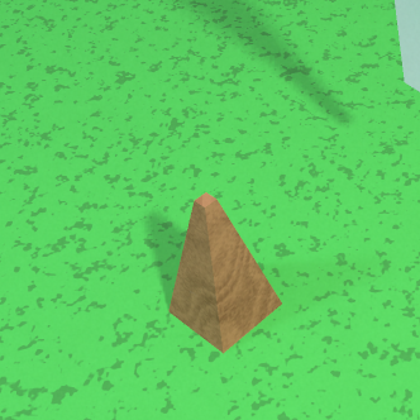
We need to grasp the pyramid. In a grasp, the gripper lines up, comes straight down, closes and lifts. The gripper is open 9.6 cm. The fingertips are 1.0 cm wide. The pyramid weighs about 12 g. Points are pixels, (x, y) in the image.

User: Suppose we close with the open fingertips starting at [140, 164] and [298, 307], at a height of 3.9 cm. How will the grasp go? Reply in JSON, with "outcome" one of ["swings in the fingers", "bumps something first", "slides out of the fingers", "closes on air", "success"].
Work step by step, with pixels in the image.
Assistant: Way in: clear.
The fingers overlap it by 1.6 cm from their tips.
Width at the pads: 1.3 cm
Once gripped, the pads press on it about 15° from head-on.
Weight: about 12 g
Center of mass: [220, 278], 0.1 cm horizontally from the middle of where it's gripped
The pads can hold that.
Answer: {"outcome": "success"}
